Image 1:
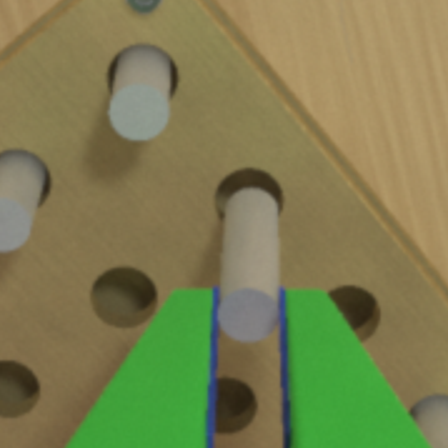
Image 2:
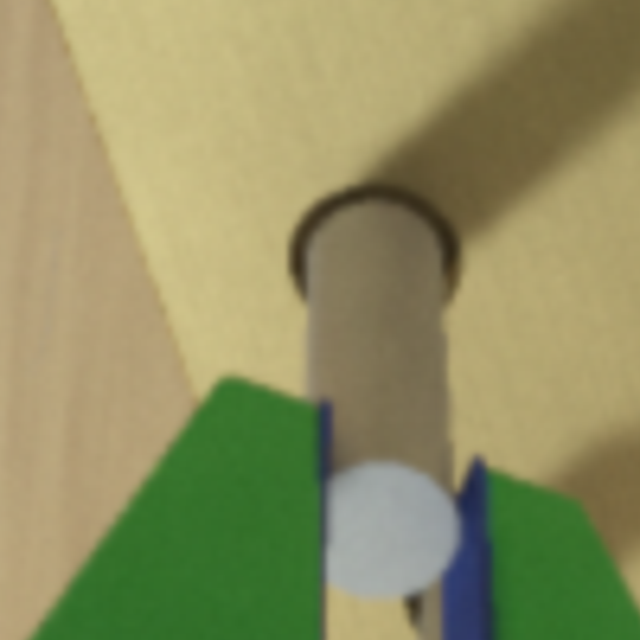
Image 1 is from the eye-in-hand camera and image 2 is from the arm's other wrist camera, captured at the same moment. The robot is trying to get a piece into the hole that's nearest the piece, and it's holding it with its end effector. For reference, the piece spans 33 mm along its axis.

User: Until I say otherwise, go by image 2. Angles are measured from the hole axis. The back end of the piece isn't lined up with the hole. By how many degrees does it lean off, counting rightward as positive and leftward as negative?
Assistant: +5°

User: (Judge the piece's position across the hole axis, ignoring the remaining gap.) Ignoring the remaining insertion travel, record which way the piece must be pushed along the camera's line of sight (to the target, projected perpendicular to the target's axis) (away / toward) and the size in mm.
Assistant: Away, 1.1 mm

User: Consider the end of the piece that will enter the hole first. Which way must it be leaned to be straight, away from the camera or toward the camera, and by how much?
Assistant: Toward the camera, 4°
